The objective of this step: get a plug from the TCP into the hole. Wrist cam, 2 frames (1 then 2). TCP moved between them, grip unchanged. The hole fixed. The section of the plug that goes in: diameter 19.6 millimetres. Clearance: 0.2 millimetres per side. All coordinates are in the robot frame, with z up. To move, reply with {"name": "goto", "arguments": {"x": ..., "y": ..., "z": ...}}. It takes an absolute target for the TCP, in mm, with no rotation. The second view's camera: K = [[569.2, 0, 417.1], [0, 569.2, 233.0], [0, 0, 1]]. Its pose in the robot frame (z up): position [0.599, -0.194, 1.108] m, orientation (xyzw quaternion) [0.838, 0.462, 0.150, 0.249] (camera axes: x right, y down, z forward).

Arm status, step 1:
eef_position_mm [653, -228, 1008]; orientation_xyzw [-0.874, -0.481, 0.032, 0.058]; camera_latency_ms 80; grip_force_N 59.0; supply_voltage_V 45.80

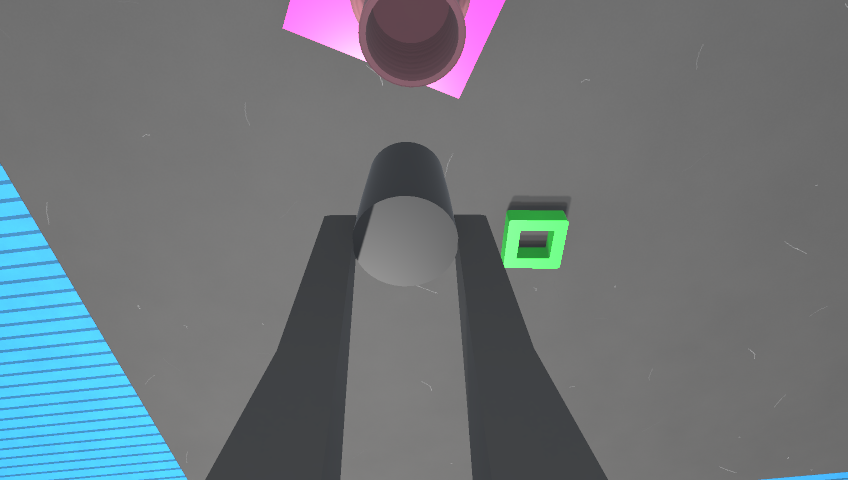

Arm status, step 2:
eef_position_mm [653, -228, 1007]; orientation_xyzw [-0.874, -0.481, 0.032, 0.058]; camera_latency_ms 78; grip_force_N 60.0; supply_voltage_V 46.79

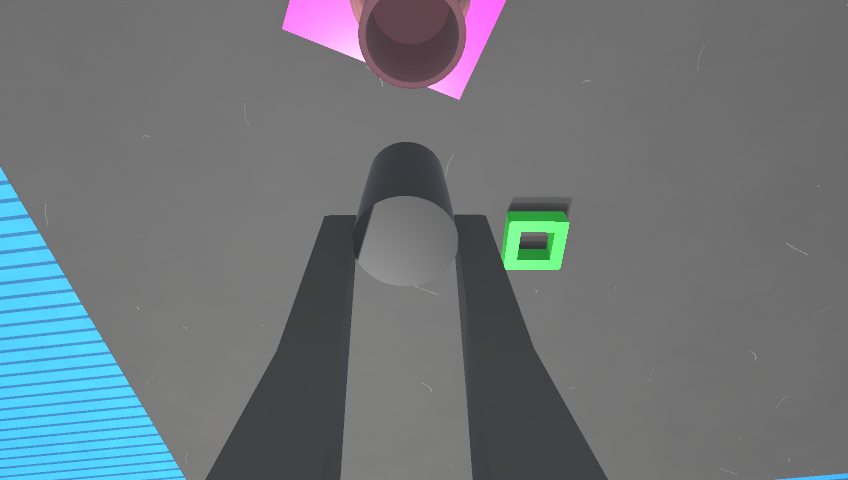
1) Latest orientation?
[-0.874, -0.481, 0.032, 0.058]
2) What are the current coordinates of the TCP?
[653, -228, 1007]
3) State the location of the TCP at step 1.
[653, -228, 1008]
